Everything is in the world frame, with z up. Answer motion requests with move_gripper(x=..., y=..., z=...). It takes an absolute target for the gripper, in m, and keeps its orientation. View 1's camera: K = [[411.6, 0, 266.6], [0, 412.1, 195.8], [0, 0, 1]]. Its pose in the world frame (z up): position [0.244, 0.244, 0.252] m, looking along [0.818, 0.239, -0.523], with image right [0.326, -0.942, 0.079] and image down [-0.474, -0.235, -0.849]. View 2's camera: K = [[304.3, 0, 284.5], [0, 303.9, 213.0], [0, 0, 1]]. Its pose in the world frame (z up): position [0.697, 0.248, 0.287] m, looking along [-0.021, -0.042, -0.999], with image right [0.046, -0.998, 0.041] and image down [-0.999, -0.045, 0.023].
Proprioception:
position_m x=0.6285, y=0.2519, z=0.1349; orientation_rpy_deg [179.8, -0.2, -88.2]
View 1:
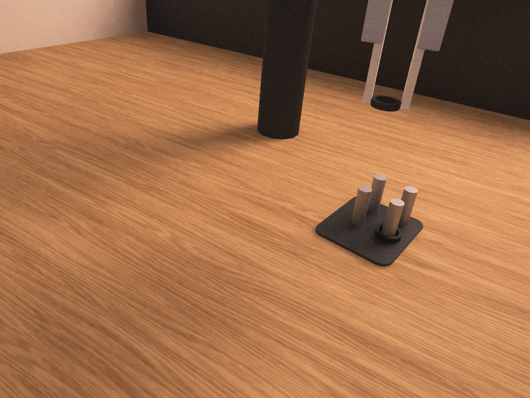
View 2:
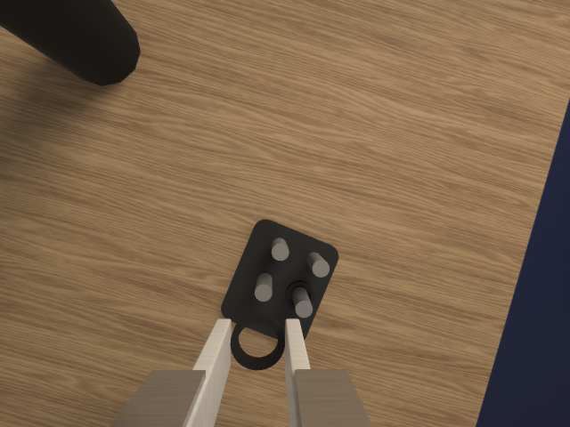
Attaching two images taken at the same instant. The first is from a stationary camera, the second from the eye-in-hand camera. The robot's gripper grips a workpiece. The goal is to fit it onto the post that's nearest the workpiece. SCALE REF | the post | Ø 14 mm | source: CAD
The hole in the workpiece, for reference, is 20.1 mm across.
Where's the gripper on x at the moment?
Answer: 0.6285

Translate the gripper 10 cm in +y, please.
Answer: move_gripper(x=0.6285, y=0.3519, z=0.1349)
